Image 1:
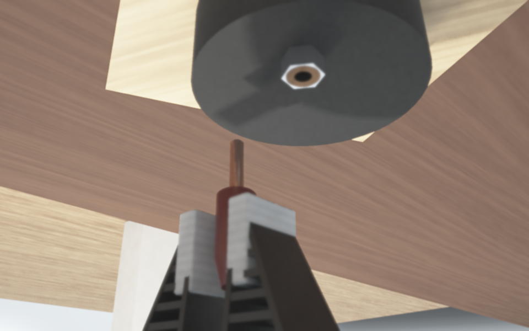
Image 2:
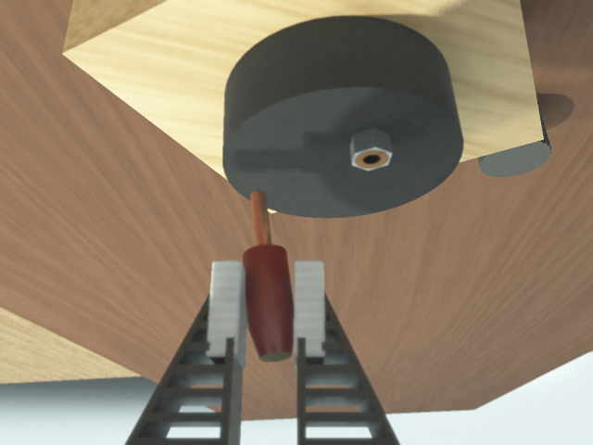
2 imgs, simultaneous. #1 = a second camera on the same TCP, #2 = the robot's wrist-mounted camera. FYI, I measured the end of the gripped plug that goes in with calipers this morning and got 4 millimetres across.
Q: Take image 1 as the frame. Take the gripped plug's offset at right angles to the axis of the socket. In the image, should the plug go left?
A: No

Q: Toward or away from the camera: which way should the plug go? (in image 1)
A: Toward the camera

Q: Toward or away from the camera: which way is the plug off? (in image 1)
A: Away from the camera

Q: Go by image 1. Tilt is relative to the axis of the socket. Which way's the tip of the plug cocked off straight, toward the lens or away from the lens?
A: Away

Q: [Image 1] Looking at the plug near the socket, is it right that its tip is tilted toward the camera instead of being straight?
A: No
